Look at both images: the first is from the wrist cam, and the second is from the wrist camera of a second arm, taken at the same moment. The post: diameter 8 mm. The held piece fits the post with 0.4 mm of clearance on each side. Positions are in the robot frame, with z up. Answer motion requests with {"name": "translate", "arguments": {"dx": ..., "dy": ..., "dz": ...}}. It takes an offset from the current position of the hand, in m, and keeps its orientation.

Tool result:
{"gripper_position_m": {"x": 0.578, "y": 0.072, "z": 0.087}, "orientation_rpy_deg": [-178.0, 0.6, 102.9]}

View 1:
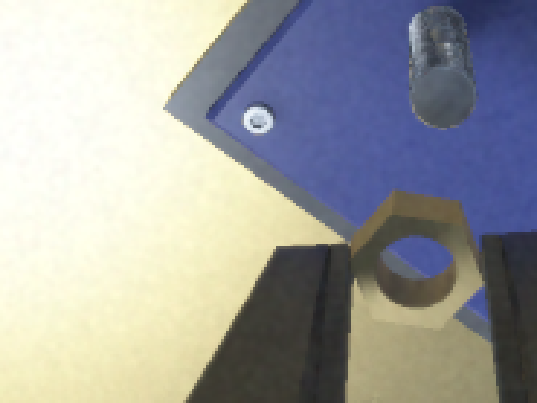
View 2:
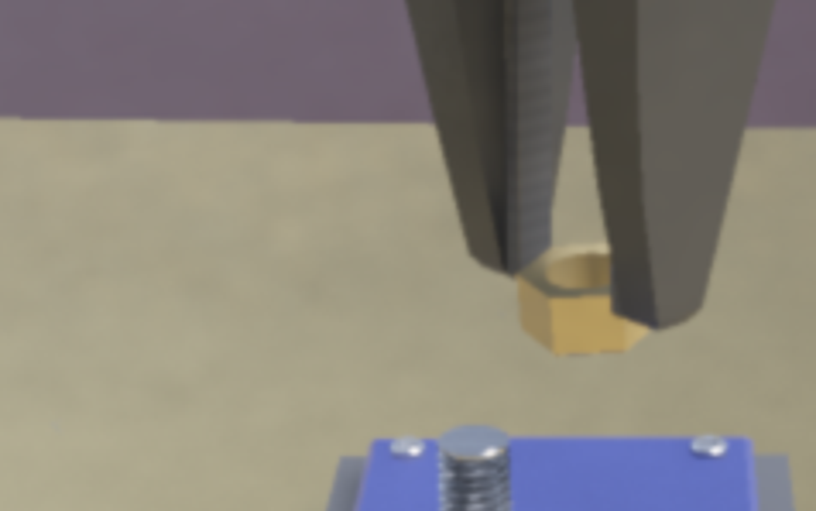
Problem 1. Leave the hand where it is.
{"name": "translate", "arguments": {"dx": 0.000, "dy": 0.000, "dz": 0.000}}
